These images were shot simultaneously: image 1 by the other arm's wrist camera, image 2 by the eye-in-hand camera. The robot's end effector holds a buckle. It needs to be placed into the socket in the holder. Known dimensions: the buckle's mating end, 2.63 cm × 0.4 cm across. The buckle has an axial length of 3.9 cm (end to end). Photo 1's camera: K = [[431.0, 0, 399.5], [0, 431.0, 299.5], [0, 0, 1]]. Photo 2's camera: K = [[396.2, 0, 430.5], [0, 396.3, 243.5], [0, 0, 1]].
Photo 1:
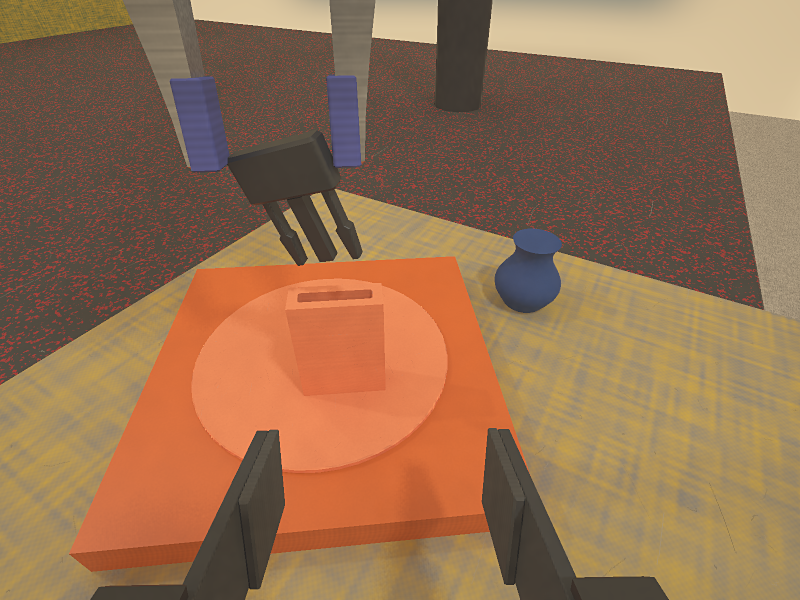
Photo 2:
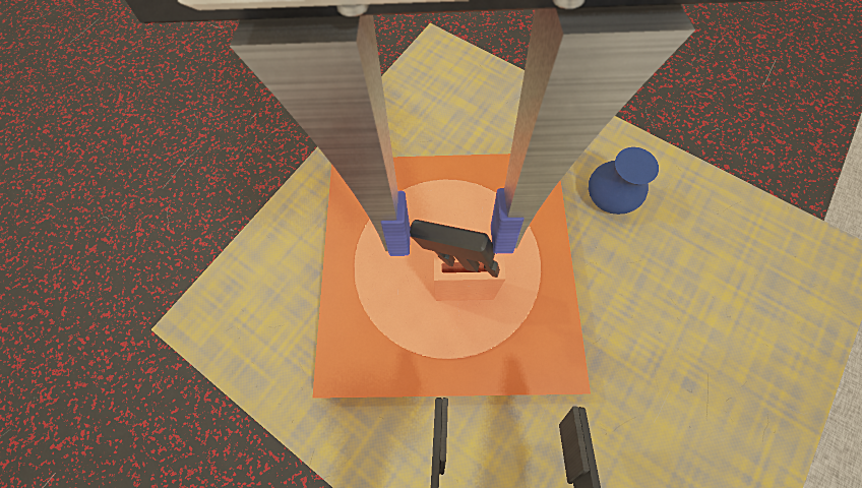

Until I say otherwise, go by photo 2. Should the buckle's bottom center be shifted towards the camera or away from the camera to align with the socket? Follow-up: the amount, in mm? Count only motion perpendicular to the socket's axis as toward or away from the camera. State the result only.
6 mm away
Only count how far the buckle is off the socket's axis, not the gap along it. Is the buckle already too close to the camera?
Yes
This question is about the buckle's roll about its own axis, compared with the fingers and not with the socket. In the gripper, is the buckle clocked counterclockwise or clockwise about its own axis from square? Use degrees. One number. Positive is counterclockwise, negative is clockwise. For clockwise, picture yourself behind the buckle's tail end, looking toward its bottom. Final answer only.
-21
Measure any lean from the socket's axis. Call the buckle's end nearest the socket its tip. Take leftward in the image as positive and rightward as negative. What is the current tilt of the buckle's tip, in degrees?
-18°
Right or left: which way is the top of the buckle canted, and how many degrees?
Left, 18 degrees
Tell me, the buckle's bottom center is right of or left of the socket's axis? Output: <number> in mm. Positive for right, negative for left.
2
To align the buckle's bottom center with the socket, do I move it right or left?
left
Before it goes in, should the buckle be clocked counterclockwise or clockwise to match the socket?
counterclockwise
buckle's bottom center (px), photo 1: (329, 258)
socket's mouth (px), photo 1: (335, 295)
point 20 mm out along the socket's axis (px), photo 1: (329, 250)
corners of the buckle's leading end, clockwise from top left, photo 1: (301, 258), (363, 251), (359, 258), (297, 266)
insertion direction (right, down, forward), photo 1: [-0.01, 0.77, 0.64]
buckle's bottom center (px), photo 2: (473, 267)
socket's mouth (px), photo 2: (469, 267)
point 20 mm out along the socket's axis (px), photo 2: (472, 254)
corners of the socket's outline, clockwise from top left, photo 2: (441, 262), (497, 261), (497, 271), (441, 273)
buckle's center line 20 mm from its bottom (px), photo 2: (460, 252)
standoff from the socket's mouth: 21 mm
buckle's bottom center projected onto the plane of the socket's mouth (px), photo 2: (470, 279)
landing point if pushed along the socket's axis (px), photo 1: (335, 306)
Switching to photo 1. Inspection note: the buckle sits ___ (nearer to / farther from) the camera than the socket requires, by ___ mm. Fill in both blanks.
Nearer to, 6 mm
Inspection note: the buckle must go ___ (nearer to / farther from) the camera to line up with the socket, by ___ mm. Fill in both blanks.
Farther from, 6 mm
